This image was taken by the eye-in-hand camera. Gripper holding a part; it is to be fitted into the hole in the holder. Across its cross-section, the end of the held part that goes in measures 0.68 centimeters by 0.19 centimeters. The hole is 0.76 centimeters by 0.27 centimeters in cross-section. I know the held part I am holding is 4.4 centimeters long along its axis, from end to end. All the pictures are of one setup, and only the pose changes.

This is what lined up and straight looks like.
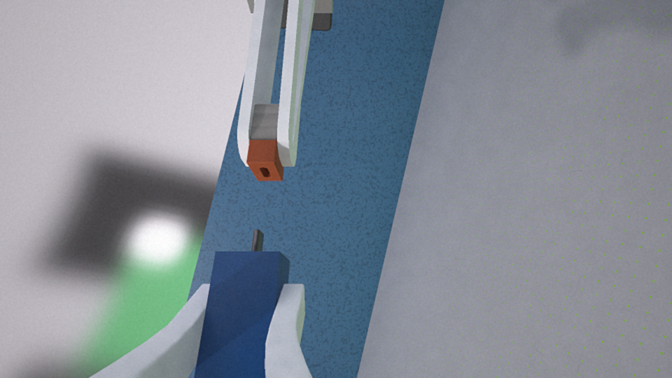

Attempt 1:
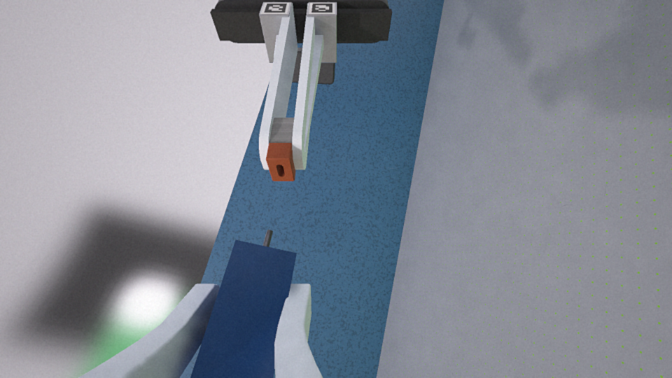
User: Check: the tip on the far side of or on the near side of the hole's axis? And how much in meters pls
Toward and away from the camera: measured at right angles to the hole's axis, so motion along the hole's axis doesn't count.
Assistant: Near side, 0.0037 m
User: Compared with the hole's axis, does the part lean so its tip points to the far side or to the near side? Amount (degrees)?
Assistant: Near side, 2.6°
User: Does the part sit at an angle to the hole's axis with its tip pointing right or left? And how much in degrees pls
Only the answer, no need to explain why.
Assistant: Right, 5.3°
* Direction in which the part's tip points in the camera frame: [0.10, -0.83, 0.55]

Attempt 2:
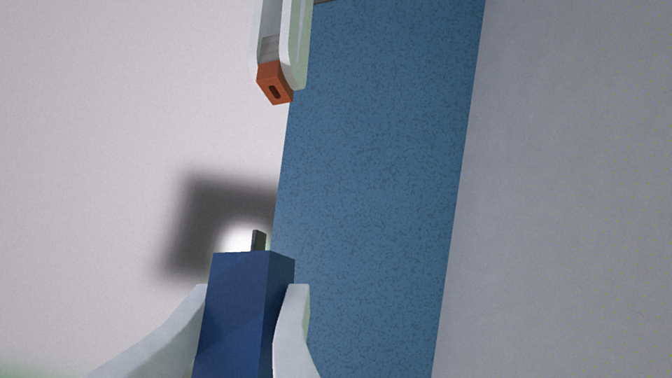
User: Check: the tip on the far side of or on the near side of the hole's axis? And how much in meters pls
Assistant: Near side, 0.0002 m
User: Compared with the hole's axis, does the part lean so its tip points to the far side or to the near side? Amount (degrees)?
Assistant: Near side, 0.1°
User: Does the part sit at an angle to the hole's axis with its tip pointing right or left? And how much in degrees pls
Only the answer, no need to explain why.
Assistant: Right, 0.2°
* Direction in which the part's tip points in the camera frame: [0.00, -0.92, 0.39]
